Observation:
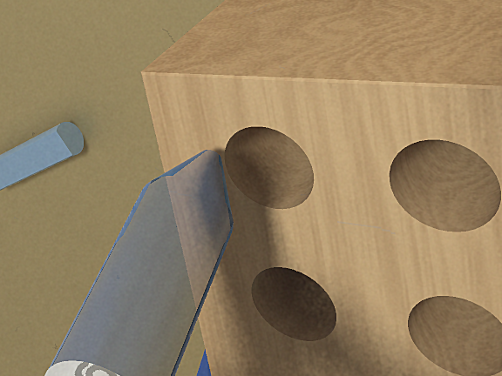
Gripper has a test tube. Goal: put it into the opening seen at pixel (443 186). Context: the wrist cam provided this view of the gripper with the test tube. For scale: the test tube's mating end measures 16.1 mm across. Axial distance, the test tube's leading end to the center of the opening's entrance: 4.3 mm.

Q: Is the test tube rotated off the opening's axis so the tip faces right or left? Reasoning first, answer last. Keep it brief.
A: Tip at [210, 158]
30 mm back along its center line: [154, 281]
If it were straight, that would be at [121, 255]
The difference has a component of 40.9 px right
At about 6.62 px/mm, that's 40.9 / 6.62 = 6.2 mm
Its tail end leans asin(6.2 / 30) = 12° that way, so its tip points left
So: left
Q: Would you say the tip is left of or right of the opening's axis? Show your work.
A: Tip at [210, 158], opening at [443, 186]
Gap along the axis ≈ 4.3 mm
Pushed straight in, it lands at [221, 146]
Its miss has a component of 200.9 px left
Scale that way ≈ 6.22 px/mm
Offset = 200.9 / 6.22 = 32.3 mm
So: left
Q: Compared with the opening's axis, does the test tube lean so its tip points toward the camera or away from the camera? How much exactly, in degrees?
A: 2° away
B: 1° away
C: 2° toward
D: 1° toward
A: C
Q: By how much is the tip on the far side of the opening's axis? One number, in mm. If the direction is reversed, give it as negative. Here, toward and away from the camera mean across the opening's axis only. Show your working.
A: Tip at [210, 158], opening at [443, 186]
Gap along the axis ≈ 4.3 mm
Pushed straight in, it lands at [221, 146]
Its miss has a component of 94.1 px away from the camera
Scale that way ≈ 4.73 px/mm
Offset = 94.1 / 4.73 = 19.9 mm
So: 19.9
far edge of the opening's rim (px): [414, 218]
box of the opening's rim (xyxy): [389, 139, 501, 231]
